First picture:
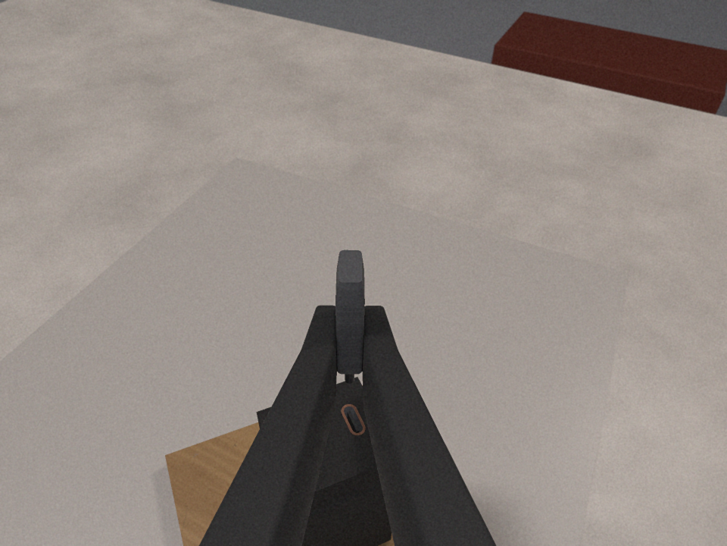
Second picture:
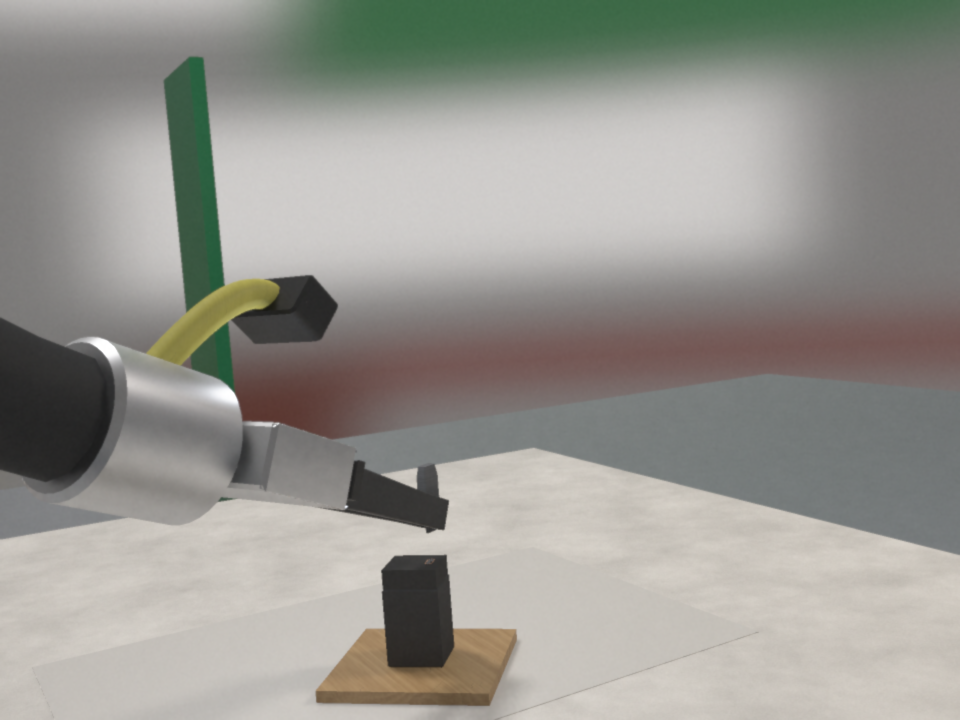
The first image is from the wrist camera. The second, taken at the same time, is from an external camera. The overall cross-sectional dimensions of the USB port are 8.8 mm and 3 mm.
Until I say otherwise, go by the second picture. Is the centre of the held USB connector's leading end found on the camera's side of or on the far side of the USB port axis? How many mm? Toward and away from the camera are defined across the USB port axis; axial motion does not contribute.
4.5 mm to the far side
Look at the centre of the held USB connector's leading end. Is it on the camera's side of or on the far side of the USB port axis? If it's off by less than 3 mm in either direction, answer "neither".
Far side
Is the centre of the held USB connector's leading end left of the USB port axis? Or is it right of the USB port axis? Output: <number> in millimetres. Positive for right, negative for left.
2.1
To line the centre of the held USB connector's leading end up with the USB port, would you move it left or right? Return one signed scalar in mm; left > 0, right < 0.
2.1
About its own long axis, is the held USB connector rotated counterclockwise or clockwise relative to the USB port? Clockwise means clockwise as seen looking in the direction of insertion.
Clockwise
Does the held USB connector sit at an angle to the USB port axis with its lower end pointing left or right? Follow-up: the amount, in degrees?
0 degrees
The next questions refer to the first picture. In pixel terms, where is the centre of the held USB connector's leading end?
[349, 370]
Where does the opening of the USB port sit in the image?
[353, 419]
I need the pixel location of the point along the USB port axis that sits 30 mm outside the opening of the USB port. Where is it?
[354, 351]
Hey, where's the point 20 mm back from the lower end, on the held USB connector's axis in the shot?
[350, 320]
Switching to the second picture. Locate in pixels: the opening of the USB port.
[429, 561]
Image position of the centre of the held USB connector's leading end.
[431, 531]
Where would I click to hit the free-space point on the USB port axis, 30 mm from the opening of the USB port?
[425, 508]
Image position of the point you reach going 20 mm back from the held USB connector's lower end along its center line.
[428, 496]
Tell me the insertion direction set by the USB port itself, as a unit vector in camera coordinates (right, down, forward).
[0.07, 0.99, 0.10]
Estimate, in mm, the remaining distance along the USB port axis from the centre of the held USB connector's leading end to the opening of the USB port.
15.8 mm
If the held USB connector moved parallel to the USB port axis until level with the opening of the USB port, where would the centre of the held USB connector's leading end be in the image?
[433, 558]
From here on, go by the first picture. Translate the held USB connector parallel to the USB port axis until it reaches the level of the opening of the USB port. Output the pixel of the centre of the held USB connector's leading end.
[349, 404]
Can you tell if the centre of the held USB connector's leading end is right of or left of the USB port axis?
Left
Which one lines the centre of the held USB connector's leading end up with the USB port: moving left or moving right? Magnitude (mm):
1.1 mm right
